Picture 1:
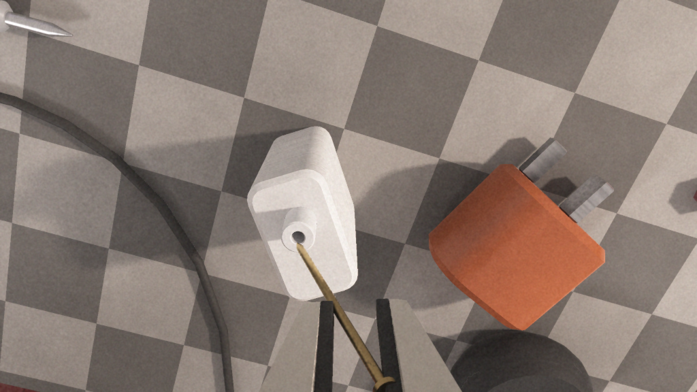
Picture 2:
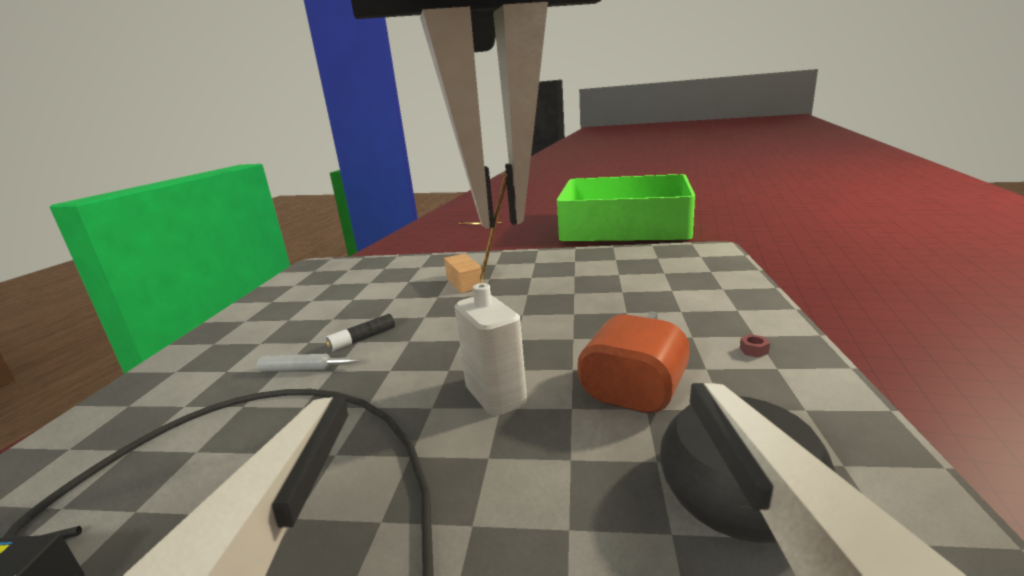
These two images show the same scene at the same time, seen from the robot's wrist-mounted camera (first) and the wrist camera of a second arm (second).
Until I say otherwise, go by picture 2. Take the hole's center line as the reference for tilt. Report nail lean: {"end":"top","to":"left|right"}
{"end":"top","to":"right"}

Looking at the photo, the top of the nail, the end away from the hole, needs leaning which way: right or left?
left

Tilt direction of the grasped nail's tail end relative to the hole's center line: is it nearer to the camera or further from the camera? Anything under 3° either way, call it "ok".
ok

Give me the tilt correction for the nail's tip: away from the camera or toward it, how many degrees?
Away from the camera, 2°

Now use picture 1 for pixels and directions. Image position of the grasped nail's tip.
(297, 243)

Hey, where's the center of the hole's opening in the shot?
(297, 237)

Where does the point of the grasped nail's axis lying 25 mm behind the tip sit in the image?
(329, 295)

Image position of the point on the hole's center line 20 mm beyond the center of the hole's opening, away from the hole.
(289, 280)

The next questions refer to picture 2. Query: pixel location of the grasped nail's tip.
(480, 282)

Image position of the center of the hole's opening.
(481, 286)

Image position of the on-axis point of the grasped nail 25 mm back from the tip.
(492, 233)

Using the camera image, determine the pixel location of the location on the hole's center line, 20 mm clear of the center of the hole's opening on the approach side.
(476, 247)

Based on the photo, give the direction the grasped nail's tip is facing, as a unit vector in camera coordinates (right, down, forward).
[-0.24, 0.92, 0.30]

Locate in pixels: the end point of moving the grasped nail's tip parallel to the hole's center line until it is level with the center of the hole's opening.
(481, 286)

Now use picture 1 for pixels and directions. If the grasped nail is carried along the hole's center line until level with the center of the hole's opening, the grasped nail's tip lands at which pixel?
(297, 238)
